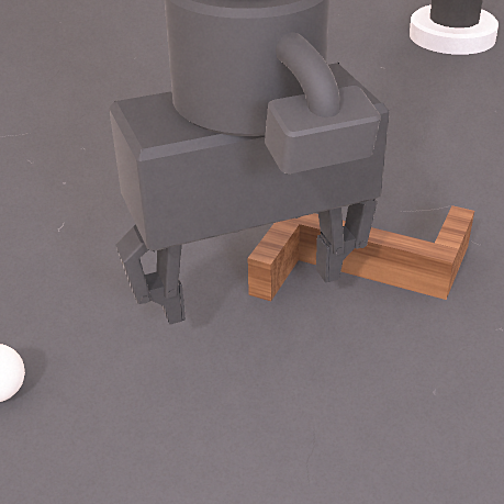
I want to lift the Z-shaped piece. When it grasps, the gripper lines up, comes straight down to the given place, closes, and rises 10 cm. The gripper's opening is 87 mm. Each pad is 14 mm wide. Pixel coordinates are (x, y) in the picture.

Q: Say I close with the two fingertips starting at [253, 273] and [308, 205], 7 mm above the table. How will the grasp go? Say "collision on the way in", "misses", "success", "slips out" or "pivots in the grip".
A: collision on the way in
